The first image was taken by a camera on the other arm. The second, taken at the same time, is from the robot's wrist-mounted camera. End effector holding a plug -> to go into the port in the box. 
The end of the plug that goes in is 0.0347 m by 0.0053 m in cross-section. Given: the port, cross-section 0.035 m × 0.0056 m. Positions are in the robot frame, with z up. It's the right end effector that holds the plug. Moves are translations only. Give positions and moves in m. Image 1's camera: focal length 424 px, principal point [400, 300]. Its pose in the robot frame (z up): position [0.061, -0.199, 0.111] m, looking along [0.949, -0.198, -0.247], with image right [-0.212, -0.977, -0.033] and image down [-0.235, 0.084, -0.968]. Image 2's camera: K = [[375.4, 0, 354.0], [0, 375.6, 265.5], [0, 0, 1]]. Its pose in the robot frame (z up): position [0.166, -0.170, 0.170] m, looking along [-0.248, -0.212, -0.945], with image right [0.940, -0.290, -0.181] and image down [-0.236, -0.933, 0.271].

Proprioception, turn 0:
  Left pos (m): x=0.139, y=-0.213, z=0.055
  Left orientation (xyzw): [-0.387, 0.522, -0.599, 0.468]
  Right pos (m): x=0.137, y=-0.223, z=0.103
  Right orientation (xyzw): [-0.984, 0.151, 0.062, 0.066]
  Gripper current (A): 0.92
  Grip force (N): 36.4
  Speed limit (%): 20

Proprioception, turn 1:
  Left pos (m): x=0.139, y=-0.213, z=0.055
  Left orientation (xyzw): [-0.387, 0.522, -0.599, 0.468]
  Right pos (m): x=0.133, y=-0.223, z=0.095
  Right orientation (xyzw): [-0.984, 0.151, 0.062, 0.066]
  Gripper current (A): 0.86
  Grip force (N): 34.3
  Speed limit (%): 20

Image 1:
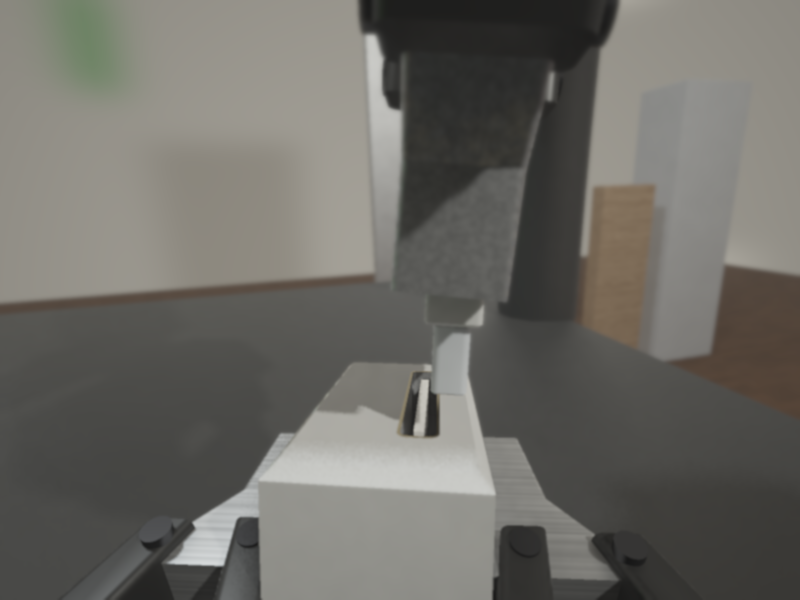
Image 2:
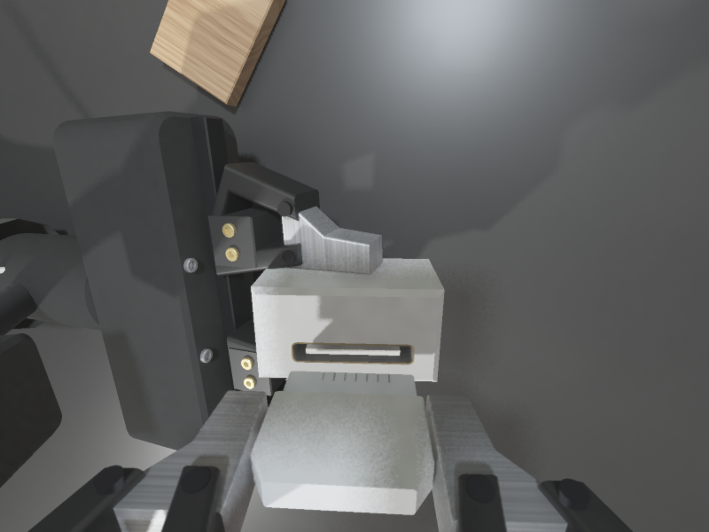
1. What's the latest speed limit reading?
20%

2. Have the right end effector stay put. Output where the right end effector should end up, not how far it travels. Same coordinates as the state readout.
x=0.133, y=-0.223, z=0.095

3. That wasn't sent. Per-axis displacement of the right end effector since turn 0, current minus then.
x=-0.004, y=0.000, z=-0.008

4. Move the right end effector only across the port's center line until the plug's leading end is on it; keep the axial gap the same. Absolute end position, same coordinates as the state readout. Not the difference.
x=0.134, y=-0.219, z=0.095
